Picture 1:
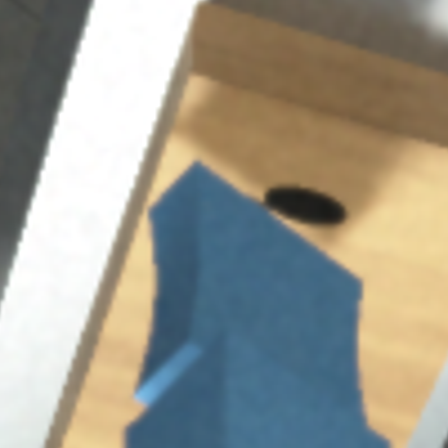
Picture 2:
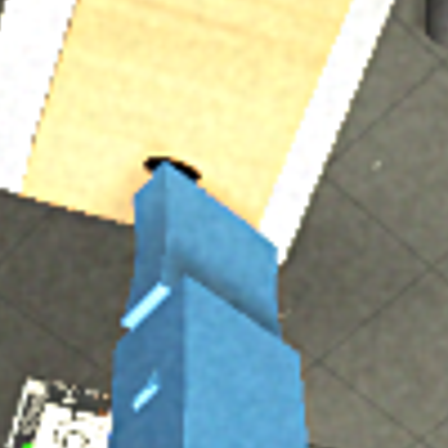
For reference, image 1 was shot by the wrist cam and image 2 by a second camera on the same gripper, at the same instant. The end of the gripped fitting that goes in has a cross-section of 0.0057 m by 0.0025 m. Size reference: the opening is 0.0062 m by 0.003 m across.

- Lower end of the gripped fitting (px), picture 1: (257,206)
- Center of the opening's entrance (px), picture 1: (306,206)
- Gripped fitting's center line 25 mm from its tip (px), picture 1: (258,422)
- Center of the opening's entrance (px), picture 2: (172,170)
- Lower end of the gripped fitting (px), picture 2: (206,194)
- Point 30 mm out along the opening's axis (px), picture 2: (166,344)
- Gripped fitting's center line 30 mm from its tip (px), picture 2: (207,375)
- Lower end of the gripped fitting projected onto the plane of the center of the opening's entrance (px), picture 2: (206,183)
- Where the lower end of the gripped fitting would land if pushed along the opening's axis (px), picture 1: (256,188)

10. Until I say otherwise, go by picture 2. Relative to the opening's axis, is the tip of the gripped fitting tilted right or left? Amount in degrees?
0°

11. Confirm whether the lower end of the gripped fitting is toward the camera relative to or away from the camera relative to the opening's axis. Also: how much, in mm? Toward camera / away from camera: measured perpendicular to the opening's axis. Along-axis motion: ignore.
Away, 1.4 mm

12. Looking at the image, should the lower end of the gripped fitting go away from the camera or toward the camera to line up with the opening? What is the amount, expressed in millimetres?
Toward, 1.4 mm

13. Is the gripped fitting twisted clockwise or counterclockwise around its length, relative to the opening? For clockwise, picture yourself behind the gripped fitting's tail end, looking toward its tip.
Clockwise

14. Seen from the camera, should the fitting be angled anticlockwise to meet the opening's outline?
Yes
